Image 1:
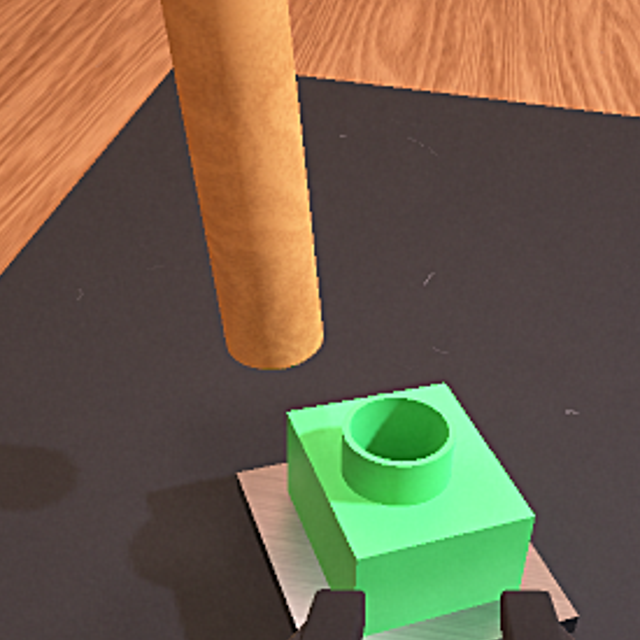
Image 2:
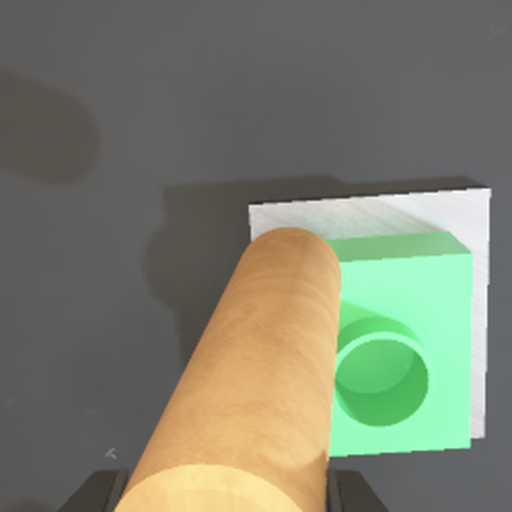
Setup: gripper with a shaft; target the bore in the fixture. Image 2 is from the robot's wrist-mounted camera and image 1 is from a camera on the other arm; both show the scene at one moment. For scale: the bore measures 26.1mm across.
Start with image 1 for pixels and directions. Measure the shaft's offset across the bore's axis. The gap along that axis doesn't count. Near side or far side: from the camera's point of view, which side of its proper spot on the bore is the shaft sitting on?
Far side

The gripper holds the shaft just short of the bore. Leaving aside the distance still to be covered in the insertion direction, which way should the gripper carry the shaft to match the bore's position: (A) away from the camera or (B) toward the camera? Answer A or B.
B

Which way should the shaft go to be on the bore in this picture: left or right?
right

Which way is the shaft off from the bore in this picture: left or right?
left

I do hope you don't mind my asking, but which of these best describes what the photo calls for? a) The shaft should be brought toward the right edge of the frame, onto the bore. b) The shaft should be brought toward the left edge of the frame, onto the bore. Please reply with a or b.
a

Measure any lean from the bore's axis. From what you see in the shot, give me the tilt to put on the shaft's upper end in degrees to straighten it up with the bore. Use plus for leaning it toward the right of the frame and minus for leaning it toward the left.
5.6°

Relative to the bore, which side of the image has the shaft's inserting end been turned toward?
Right

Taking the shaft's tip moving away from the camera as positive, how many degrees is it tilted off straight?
4.0°

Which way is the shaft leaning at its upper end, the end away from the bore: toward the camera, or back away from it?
Toward the camera

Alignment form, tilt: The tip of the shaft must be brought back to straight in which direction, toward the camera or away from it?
The tip must be brought back 4.0° toward the camera.
